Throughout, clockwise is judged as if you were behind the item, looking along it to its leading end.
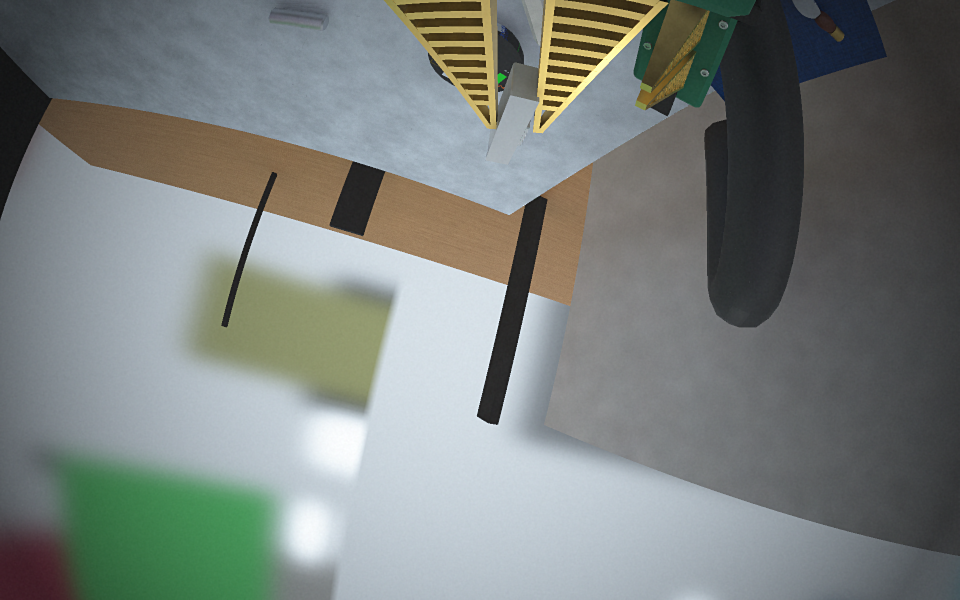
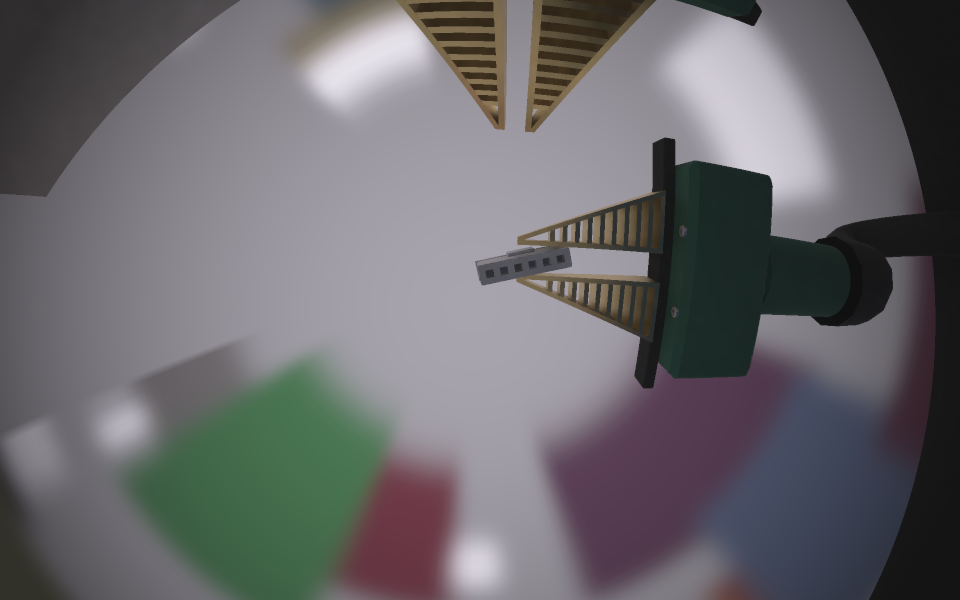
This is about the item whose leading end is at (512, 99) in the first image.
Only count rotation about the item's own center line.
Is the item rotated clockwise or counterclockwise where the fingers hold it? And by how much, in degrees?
13.2 degrees clockwise
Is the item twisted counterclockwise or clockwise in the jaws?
Clockwise
